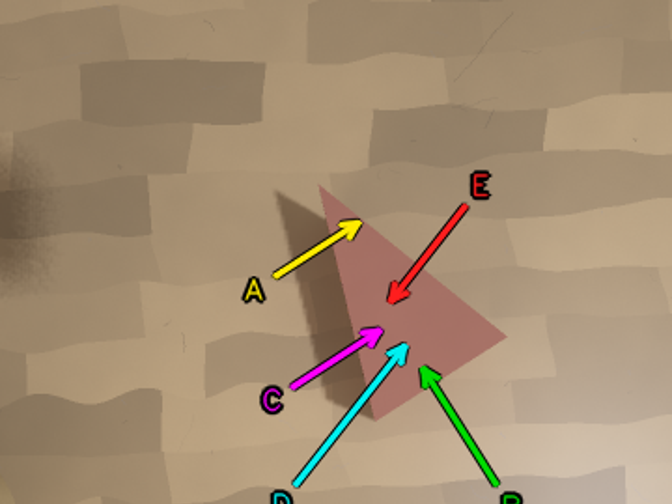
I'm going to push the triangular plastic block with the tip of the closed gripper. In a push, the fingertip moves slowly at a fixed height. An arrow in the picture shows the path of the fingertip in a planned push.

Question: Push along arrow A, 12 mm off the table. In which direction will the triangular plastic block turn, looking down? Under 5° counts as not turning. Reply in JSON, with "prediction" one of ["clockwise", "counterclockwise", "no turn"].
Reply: {"prediction": "clockwise"}
